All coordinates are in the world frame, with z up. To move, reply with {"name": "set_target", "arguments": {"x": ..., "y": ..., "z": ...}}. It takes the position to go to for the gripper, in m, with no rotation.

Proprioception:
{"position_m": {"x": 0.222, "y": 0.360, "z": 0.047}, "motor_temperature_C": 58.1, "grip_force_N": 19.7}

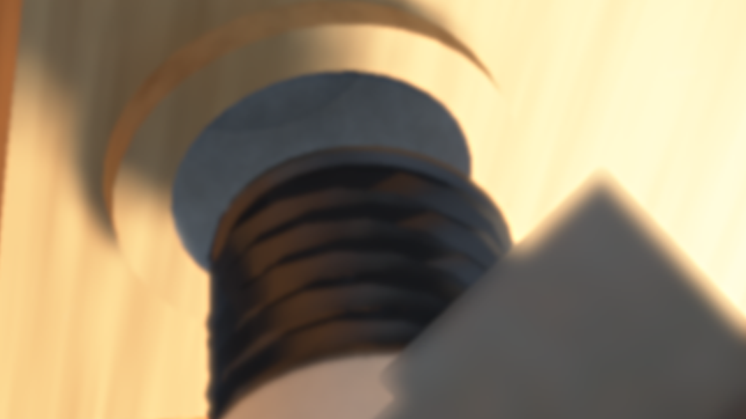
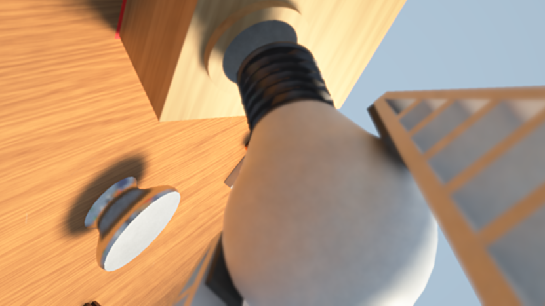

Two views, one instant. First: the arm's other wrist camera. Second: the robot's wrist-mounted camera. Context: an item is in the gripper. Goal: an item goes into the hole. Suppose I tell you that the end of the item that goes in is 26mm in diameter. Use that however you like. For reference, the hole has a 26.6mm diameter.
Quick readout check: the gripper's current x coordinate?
0.222 m
